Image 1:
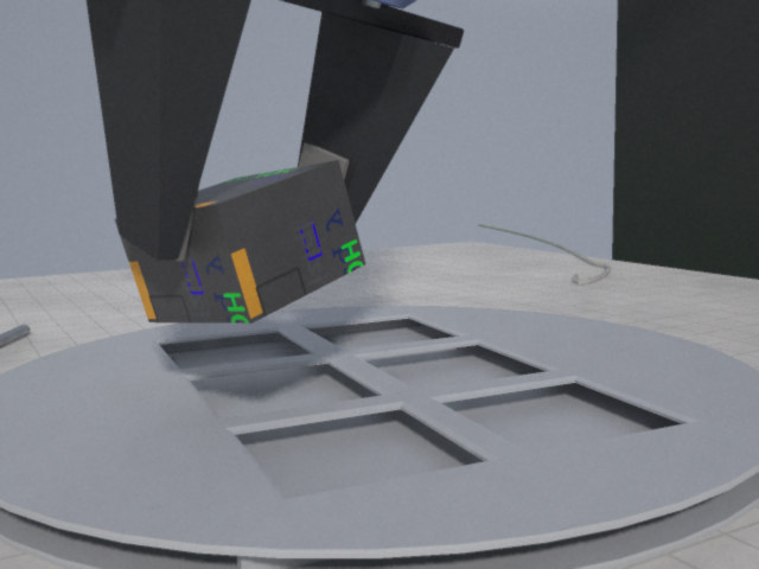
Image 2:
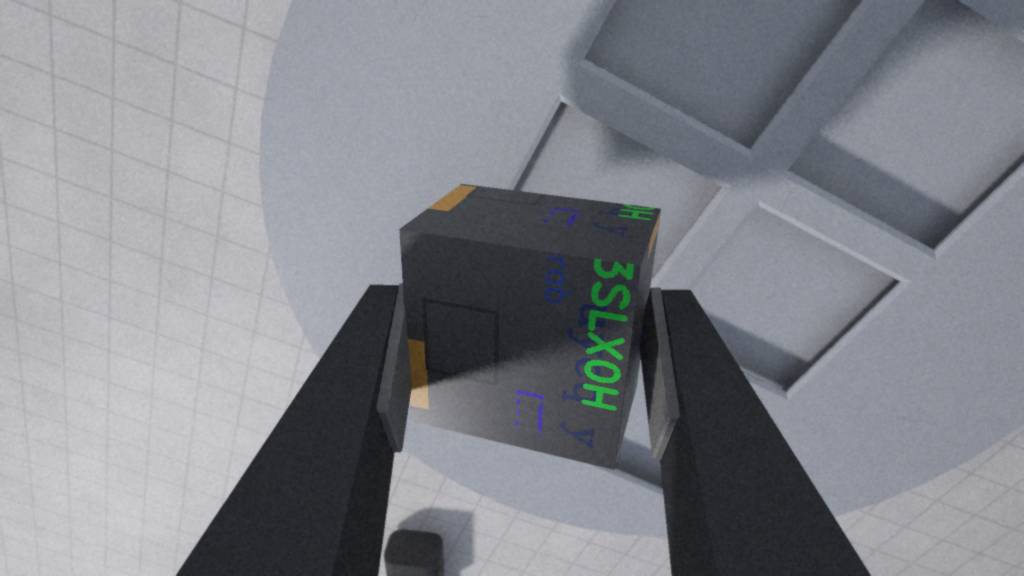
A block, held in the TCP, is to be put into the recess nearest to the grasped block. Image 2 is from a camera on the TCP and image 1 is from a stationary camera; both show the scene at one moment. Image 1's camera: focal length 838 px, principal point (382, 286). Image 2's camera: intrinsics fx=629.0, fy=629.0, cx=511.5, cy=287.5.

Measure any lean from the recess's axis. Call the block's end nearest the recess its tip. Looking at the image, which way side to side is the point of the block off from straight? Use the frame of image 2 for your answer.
Right
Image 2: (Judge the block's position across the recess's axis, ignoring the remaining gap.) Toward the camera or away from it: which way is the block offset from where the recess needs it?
Away
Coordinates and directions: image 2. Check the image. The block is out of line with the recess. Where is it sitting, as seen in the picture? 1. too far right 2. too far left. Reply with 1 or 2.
2
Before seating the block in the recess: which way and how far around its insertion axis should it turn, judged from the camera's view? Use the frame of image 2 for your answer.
clockwise 26°
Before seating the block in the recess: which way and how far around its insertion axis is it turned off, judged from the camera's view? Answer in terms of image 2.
counterclockwise 26°
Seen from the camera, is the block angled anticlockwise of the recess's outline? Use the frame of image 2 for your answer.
Yes
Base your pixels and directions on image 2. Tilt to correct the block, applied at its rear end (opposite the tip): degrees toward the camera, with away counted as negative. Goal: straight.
-7°
